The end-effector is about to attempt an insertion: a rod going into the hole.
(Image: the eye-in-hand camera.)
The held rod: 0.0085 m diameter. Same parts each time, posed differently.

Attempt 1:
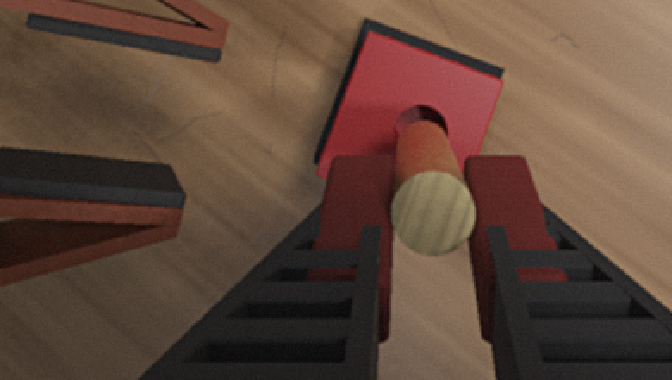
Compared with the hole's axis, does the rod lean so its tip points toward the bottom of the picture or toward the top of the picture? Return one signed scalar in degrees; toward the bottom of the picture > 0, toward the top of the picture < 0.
0
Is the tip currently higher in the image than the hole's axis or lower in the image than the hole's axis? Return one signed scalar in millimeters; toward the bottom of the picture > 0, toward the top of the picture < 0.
0.0
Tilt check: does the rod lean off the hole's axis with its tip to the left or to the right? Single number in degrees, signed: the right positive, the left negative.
0
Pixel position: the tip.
(423, 146)

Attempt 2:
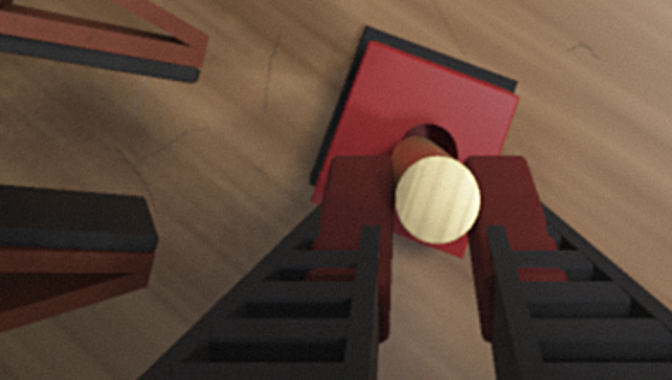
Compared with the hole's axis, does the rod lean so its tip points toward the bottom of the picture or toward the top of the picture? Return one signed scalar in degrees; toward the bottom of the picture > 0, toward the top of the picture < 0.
6
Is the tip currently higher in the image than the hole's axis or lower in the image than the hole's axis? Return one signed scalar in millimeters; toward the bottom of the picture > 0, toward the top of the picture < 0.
0.6
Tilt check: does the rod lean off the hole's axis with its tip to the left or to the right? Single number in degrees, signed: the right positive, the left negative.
-2
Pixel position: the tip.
(416, 162)

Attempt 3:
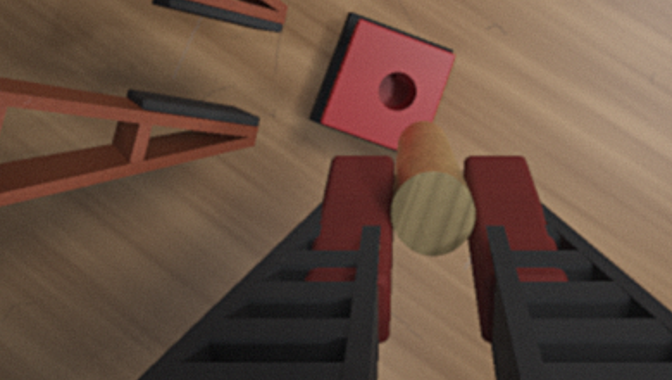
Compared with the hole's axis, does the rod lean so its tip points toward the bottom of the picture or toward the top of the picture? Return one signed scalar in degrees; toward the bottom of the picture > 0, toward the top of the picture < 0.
-1
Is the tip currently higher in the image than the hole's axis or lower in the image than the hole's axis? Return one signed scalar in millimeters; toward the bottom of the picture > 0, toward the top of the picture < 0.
5.2
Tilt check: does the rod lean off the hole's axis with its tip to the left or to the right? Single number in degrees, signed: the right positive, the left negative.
7
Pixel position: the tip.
(423, 146)

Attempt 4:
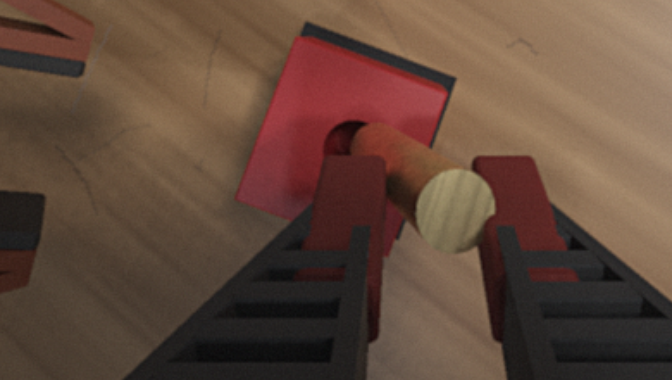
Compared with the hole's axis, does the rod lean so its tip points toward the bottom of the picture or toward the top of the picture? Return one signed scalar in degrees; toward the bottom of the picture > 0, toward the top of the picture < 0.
0
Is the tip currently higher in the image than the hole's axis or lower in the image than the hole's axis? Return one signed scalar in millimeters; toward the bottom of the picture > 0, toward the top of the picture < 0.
-1.0
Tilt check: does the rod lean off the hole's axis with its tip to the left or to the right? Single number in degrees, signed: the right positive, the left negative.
-14
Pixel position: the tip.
(376, 148)

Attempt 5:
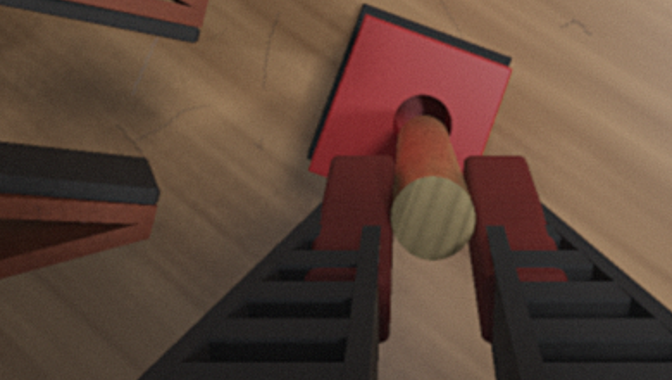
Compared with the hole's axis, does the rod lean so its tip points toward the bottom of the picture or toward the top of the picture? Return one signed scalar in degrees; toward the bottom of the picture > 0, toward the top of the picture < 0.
-2
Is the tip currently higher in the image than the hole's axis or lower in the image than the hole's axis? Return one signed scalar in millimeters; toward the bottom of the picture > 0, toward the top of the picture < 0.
1.9
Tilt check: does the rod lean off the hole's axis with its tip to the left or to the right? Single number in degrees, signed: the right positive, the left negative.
0
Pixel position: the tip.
(423, 141)

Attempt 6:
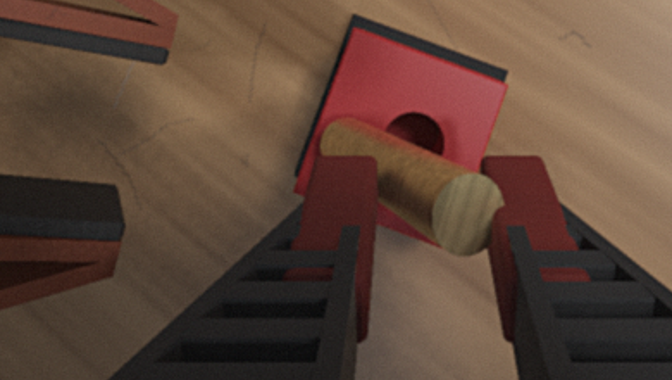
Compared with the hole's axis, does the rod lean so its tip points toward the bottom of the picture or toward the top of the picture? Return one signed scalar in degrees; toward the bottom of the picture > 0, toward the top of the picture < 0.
-2
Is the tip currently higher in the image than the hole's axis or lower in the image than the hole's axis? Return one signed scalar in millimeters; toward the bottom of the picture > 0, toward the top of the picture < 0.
-0.5
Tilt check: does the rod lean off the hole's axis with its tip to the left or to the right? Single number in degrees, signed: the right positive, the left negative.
-24
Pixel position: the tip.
(346, 143)

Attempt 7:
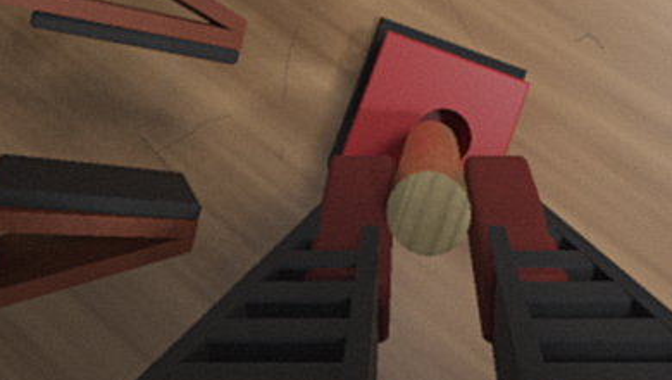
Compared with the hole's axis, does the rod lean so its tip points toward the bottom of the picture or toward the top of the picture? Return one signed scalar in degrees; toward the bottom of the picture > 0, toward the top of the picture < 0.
0
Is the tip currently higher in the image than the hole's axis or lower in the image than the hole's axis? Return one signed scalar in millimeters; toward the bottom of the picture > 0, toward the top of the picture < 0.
0.0
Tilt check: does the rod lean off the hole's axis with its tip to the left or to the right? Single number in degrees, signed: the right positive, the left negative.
3
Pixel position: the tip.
(431, 146)

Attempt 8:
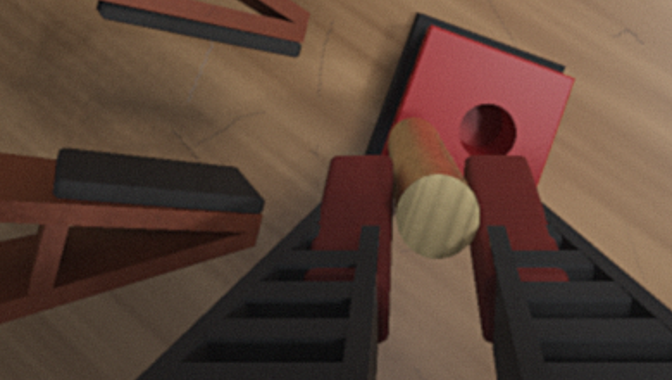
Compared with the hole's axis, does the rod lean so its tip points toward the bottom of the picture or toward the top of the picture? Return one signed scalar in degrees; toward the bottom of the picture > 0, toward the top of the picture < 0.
-1
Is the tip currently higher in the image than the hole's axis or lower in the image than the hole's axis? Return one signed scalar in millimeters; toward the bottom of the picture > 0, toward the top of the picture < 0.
0.3
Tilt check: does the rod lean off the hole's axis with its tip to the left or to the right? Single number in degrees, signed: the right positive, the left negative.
-3
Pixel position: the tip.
(414, 143)
